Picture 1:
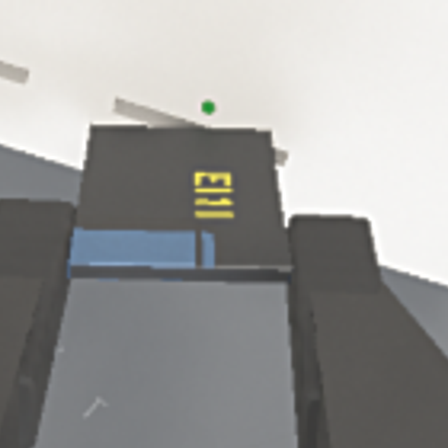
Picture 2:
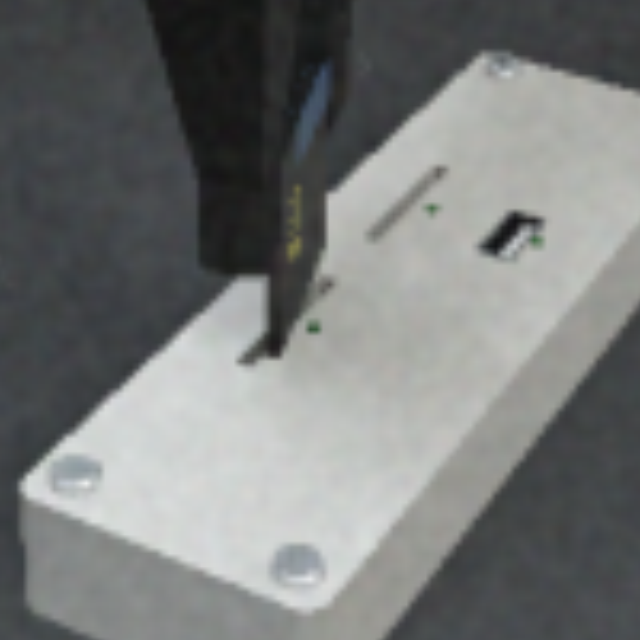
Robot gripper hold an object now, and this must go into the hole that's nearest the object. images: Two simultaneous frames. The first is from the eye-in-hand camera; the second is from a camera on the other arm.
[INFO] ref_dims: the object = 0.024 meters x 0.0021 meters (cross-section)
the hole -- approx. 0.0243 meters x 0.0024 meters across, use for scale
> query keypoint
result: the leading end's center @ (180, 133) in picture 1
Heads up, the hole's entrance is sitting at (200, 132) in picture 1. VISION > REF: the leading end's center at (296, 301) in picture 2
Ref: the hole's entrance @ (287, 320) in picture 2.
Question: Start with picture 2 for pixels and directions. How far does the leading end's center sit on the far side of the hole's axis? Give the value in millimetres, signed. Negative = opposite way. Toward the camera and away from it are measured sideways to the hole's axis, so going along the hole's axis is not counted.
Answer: +2
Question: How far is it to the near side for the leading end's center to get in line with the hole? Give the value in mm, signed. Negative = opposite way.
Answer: +2
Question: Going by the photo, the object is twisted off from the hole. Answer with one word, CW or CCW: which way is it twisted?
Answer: CCW
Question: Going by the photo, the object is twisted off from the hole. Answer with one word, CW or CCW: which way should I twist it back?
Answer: CW
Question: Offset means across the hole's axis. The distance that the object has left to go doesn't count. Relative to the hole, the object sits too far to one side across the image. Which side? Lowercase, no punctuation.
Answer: right
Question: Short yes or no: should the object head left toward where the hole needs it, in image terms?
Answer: Yes
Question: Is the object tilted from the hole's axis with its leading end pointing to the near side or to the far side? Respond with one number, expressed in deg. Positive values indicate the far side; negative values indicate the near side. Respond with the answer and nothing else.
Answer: +7
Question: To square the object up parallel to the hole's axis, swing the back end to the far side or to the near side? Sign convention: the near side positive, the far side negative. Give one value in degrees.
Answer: -7
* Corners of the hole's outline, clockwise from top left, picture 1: (115, 97), (289, 152), (284, 167), (111, 112)
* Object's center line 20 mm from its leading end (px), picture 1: (180, 214)
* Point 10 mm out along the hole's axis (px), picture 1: (191, 168)
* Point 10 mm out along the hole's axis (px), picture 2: (290, 258)
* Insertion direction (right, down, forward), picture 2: [-0.02, 0.83, 0.55]
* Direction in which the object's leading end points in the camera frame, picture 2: [0.02, 0.76, 0.64]
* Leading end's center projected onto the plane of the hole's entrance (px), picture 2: (295, 310)
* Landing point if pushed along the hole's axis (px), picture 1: (181, 127)
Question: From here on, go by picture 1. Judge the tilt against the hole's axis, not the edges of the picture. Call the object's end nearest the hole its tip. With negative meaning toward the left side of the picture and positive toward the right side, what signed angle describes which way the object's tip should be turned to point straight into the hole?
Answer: +7°
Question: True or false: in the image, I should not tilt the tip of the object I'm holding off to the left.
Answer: True
